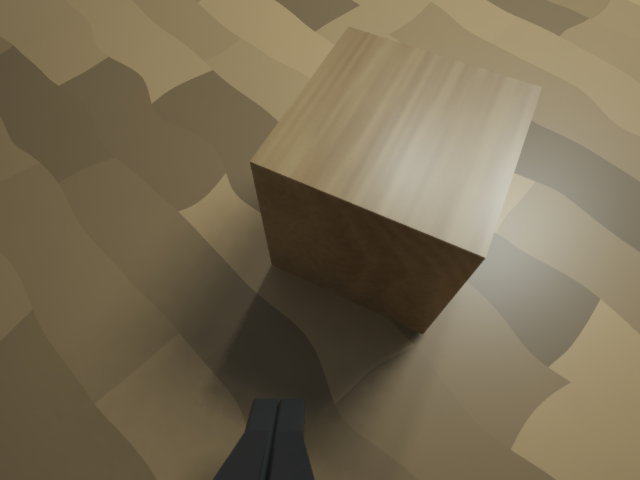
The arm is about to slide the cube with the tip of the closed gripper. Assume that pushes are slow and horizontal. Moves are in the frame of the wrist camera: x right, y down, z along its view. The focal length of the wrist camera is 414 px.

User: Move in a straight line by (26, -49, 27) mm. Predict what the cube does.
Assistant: It slides along with almost no turn.
